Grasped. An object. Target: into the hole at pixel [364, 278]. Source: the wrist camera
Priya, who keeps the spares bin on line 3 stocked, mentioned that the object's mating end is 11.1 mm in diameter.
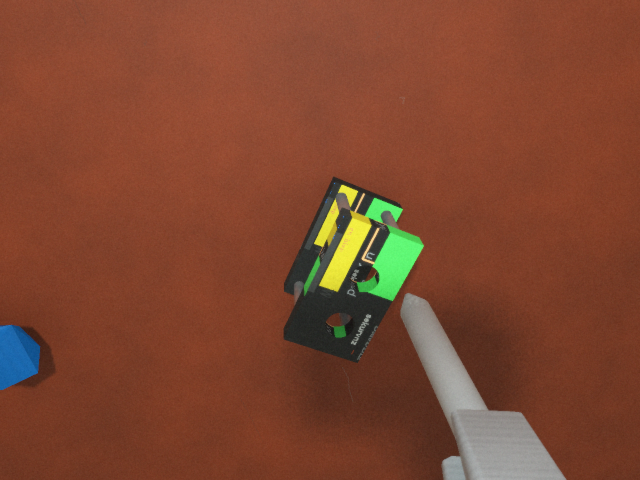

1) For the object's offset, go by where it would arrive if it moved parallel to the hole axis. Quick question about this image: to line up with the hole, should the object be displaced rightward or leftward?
It should be displaced leftward.
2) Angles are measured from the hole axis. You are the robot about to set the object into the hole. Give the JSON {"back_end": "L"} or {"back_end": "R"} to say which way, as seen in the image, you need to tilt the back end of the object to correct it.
{"back_end": "L"}
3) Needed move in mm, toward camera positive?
9 mm
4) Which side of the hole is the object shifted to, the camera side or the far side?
The far side, 9 mm.
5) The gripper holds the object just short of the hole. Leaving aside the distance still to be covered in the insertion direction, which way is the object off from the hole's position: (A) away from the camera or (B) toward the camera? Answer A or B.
A
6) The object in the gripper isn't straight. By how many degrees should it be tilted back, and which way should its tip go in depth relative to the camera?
2°, tip away from the camera
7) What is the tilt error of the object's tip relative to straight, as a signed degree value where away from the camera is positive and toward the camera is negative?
-2°
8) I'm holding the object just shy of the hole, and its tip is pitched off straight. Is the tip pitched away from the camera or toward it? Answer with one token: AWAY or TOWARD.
TOWARD
